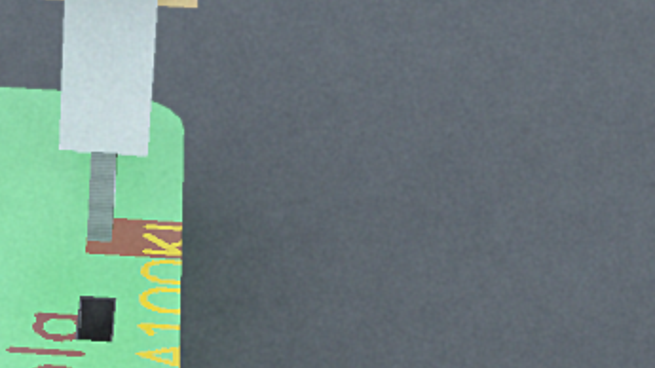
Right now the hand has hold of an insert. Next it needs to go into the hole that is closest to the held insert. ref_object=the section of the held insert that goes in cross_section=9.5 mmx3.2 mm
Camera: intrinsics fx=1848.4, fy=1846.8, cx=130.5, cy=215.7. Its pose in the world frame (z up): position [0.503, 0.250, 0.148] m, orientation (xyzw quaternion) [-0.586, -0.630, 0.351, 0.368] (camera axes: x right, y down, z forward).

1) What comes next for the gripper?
It's lined up and straight, so push it straight in.

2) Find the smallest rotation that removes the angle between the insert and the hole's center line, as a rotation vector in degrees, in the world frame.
[0, 0, 0]

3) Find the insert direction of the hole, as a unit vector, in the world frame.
[0.00, 0.00, -1.00]

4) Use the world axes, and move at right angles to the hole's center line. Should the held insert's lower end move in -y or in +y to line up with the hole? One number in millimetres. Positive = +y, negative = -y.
0.0

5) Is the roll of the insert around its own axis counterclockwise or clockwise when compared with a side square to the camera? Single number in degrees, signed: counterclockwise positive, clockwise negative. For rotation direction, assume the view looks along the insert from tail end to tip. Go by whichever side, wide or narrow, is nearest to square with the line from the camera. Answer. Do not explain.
-1
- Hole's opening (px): (96, 318)
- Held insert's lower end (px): (100, 224)
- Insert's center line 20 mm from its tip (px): (107, 86)
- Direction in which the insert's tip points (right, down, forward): [-0.05, 0.87, 0.48]
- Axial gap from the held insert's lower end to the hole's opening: 14.6 mm
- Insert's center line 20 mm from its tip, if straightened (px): (107, 86)
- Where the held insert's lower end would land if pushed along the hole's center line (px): (96, 318)
